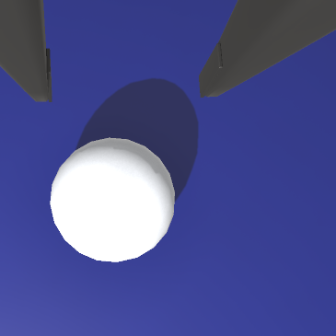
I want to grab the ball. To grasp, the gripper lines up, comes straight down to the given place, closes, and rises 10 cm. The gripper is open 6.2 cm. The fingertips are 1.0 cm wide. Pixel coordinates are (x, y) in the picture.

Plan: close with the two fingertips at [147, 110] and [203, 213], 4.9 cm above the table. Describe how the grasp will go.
The fingers miss it, and close on air.
